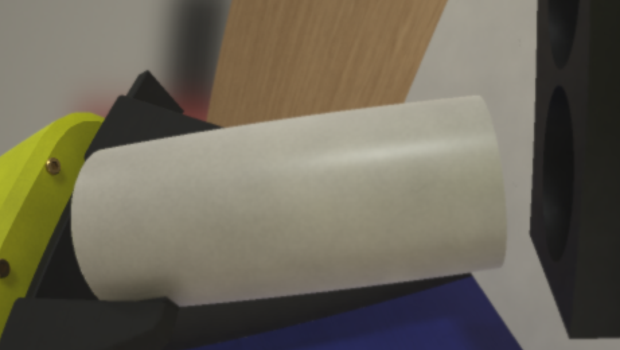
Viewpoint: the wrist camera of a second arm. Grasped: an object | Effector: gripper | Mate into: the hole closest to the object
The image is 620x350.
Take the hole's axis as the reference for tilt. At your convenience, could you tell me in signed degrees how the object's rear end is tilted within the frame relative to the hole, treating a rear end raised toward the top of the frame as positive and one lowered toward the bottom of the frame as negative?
-8°
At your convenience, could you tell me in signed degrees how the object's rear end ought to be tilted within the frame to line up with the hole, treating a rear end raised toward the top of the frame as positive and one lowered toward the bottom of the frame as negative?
+8°
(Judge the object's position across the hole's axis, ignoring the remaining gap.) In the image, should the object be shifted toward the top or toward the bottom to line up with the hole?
Toward the top
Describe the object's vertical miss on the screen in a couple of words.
Too far down
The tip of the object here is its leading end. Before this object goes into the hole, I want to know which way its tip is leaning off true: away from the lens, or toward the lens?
Away from the lens
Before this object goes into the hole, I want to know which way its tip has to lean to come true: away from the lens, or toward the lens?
Toward the lens
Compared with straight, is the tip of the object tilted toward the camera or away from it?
The tip is tilted 7° away from the camera.
